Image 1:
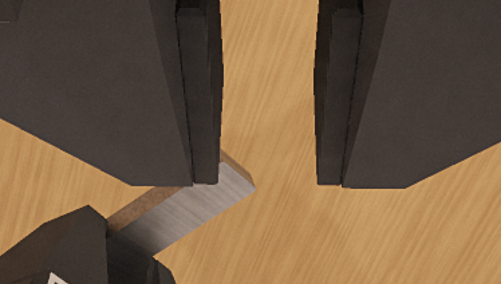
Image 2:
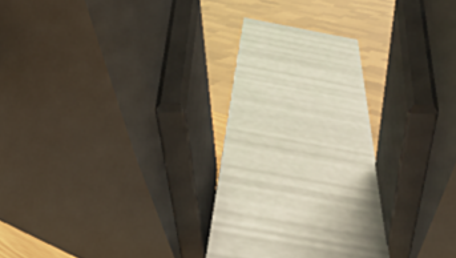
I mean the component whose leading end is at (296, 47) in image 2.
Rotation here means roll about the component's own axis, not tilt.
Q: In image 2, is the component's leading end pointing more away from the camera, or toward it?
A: Away
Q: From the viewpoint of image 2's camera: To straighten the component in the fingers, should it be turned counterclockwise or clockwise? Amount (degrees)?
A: 11.2° counterclockwise
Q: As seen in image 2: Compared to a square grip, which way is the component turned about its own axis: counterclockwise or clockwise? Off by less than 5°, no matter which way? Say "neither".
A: Clockwise
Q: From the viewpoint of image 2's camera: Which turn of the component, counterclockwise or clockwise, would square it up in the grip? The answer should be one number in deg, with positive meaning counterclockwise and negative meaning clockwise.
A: 11.2
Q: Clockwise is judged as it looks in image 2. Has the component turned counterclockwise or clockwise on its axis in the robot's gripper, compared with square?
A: Clockwise
